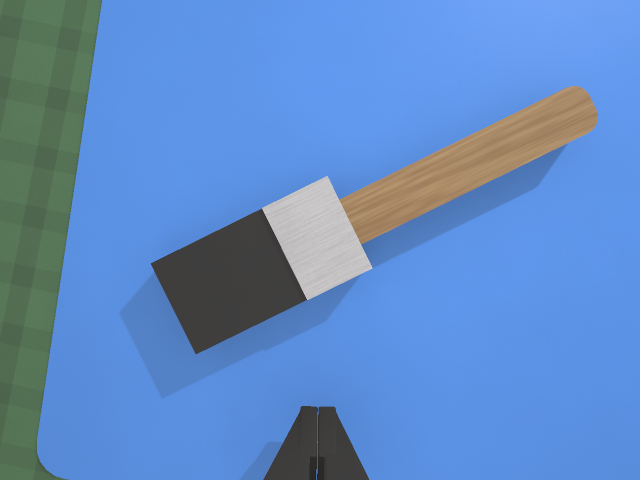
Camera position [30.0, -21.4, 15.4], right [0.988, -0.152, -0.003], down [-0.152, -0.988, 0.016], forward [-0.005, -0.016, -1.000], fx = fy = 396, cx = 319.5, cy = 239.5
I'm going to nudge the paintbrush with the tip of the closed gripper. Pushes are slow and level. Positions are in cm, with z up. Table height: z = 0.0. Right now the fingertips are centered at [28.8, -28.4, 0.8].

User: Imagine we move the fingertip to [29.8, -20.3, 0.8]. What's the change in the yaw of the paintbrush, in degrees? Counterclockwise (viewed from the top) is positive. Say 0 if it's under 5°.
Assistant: -22
